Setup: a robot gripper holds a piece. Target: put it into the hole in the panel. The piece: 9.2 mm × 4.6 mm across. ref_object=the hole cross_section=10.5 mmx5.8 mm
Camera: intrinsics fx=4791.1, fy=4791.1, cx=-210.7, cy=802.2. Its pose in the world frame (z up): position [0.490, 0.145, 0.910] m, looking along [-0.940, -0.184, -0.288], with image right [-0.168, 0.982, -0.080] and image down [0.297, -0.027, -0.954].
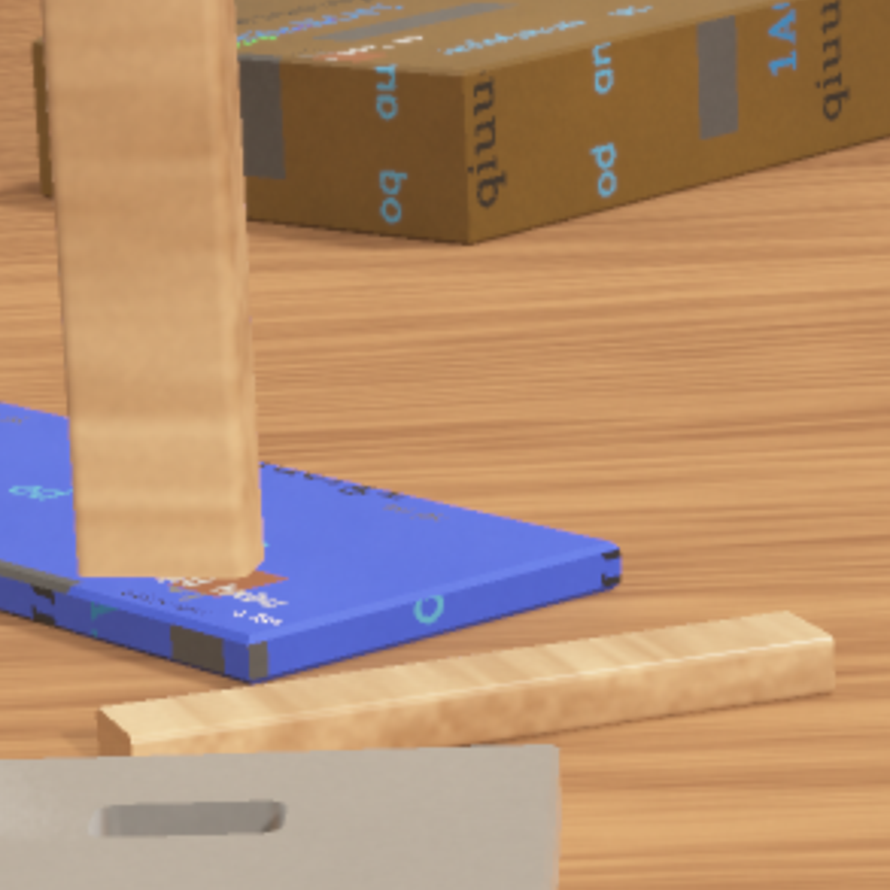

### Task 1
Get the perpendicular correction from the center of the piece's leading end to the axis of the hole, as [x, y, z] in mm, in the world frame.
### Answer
[-1.2, 0.0, 0.0]
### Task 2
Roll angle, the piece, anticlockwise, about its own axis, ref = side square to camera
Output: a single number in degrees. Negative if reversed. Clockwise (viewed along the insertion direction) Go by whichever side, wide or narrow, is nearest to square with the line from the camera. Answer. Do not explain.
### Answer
-15.3
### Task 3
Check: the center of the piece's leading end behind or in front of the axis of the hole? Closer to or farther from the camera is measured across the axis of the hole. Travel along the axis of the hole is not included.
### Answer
In front
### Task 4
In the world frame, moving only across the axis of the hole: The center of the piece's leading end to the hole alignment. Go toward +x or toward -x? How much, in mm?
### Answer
1.2 mm -x
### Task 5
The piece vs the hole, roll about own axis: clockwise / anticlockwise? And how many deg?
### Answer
9.1 degrees clockwise
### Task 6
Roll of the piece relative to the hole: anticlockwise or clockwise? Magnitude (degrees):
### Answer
9.1 degrees clockwise
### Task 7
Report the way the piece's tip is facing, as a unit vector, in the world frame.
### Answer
[0.00, 0.00, -1.00]
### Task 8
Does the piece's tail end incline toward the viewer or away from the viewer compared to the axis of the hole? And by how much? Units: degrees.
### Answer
0.0 degrees
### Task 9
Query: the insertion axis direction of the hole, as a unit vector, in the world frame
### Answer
[0.00, 0.00, -1.00]
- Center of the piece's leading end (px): (171, 566)
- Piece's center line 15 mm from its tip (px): (154, 283)
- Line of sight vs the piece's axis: 75.8 degrees
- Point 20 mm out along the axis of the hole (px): (166, 452)
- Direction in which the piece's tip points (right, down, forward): [0.08, 0.95, 0.29]
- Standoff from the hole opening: 14.2 mm
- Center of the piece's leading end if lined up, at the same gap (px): (172, 560)
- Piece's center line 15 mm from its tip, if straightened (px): (154, 283)
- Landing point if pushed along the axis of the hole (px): (186, 825)
